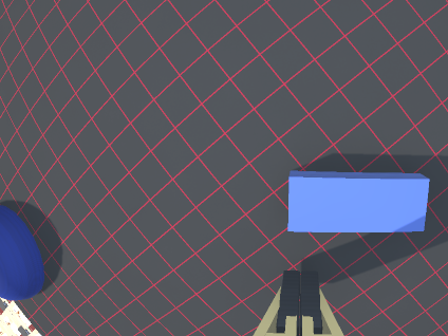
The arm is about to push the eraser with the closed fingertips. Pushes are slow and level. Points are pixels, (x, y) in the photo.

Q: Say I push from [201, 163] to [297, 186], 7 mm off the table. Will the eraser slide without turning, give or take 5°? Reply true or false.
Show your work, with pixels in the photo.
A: In the photo, it goes mostly right.
The center of mass is at [357, 201].
The push's line passes through the center of mass.
Pushing right, through the center of mass, slides it with almost no turn.
Answer: true
